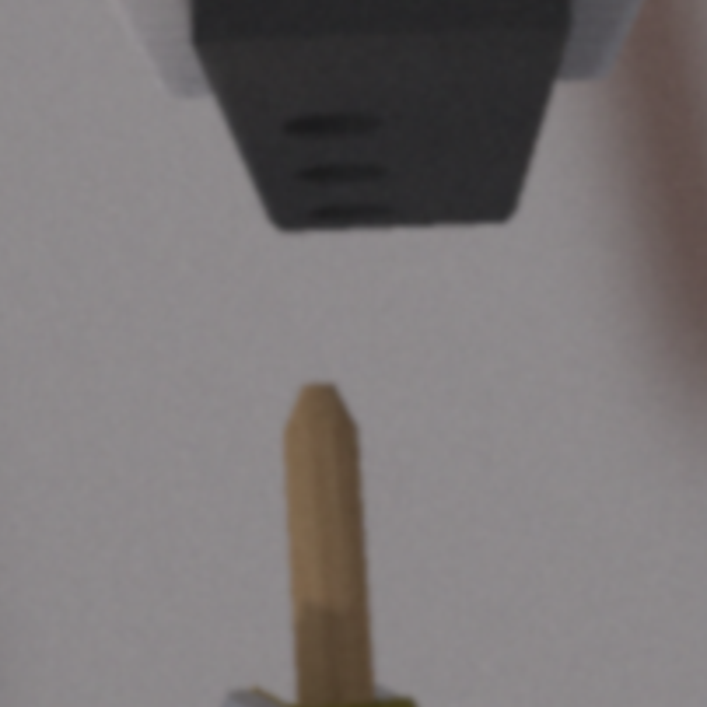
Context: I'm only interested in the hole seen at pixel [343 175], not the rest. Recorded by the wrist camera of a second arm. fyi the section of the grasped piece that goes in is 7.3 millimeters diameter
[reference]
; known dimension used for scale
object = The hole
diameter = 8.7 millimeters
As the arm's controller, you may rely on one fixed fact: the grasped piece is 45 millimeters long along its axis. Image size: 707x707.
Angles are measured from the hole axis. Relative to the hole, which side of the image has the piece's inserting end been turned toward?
Left
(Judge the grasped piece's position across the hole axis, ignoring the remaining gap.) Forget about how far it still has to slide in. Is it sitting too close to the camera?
No
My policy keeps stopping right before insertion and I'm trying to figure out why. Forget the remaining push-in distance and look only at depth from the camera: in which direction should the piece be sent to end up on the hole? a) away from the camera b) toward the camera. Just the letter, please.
b
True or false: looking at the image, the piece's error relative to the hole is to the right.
False
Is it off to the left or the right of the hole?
left
